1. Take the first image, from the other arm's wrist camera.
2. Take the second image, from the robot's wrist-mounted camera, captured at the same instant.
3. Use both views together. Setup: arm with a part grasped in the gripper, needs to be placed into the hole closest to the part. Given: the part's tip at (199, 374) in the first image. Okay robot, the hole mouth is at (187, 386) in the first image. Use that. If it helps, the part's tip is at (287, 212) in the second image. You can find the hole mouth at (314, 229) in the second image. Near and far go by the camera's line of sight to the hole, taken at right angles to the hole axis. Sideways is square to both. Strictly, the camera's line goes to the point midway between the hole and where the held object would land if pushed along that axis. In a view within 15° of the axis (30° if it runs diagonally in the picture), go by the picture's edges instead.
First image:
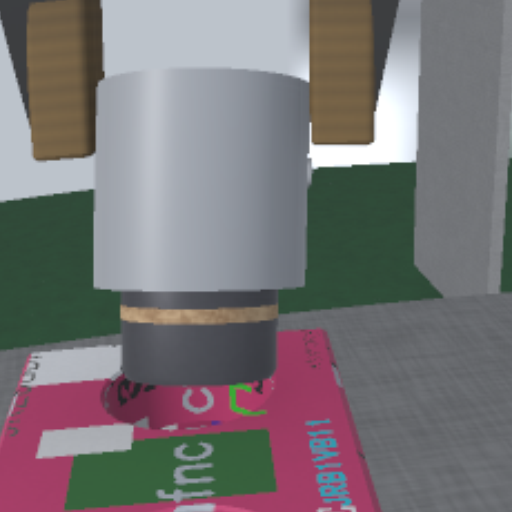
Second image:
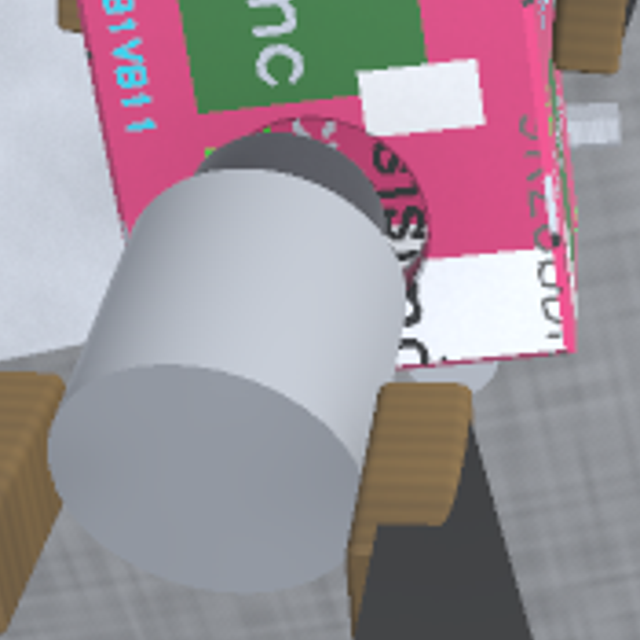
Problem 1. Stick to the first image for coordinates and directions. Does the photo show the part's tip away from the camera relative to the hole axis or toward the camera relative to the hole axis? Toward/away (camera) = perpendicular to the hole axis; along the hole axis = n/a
Toward
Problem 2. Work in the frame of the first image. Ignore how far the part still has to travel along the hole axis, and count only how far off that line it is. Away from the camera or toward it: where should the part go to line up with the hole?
Away from it
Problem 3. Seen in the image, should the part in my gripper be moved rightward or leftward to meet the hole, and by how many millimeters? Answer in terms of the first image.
Leftward, 2 mm
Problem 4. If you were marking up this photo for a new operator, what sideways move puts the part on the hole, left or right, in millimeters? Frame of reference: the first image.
Left, 2 mm
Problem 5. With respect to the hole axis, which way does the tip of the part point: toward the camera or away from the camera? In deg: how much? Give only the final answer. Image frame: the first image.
Toward, 17 degrees
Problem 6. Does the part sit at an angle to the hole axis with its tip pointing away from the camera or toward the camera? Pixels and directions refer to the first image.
Toward
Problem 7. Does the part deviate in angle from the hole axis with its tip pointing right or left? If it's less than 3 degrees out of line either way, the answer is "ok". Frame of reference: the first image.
Left
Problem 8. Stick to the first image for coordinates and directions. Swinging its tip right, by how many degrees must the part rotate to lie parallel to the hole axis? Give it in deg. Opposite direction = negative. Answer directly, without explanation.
5
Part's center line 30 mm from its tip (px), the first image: (202, 130)
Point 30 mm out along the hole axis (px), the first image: (169, 154)
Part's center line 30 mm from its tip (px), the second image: (219, 436)
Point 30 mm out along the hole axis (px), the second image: (255, 357)
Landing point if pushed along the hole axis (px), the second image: (292, 202)
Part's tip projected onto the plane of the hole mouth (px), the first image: (201, 395)
